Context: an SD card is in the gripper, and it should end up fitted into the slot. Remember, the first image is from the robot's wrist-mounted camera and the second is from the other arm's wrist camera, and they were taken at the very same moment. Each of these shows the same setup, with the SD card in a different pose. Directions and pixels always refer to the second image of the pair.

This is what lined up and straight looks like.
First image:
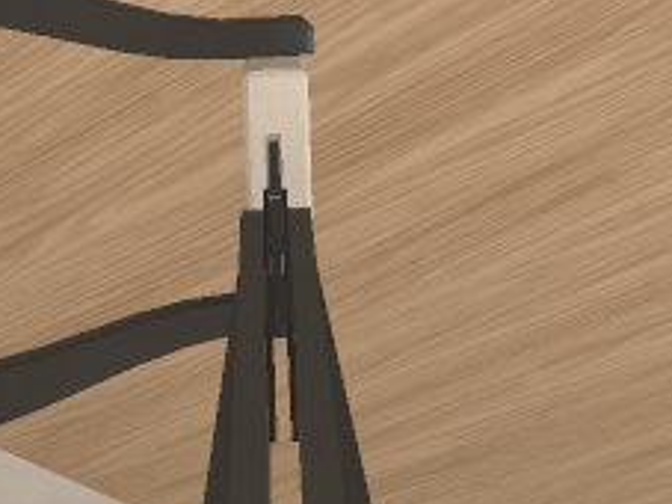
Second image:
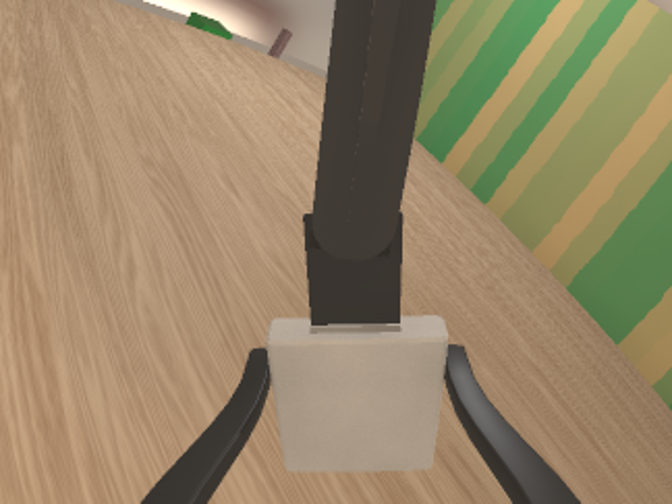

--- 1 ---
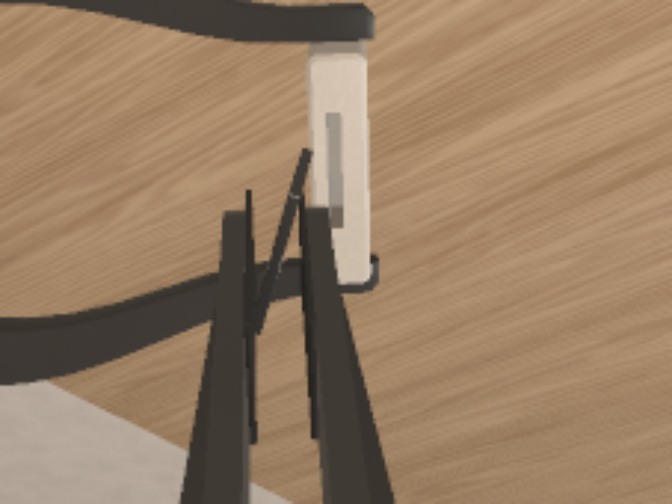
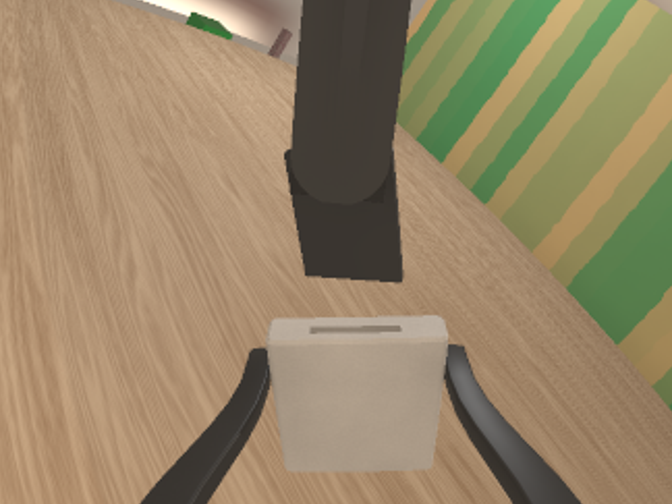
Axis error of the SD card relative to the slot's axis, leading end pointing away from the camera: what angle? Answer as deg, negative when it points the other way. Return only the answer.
1.8
